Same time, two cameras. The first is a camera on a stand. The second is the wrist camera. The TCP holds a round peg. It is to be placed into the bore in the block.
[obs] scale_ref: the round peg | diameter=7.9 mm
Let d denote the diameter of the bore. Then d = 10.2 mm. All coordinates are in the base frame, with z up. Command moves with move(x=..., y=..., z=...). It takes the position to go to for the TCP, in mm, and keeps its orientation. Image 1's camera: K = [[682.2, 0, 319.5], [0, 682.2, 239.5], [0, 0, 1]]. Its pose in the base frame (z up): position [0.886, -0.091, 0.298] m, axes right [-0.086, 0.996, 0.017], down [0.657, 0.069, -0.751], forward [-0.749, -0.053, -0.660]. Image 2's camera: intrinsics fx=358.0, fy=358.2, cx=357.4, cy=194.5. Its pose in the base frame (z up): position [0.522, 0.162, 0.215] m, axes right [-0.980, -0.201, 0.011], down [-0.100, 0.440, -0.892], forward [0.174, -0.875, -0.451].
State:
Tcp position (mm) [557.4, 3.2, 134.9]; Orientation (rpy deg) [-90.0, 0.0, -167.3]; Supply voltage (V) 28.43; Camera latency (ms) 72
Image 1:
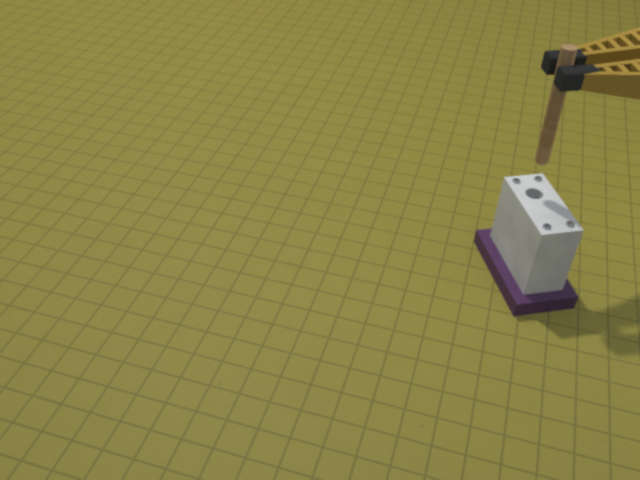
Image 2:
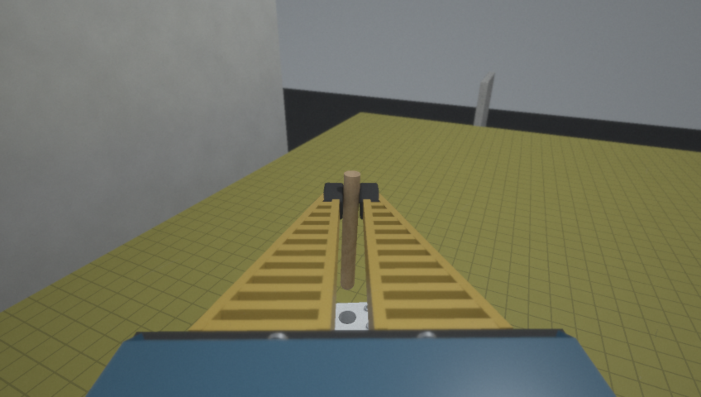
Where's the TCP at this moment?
[557.4, 3.2, 134.9]

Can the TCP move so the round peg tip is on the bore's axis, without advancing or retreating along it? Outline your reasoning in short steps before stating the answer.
Now at [557.4, 3.2, 134.9]
Move by [-0.3, 0.9, 0.0]
x: 557.4 - 0.3 = 557.1
y: 3.2 + 0.9 = 4.1
z: 134.9 + 0.0 = 134.9
Answer: move(x=557.1, y=4.1, z=134.9)
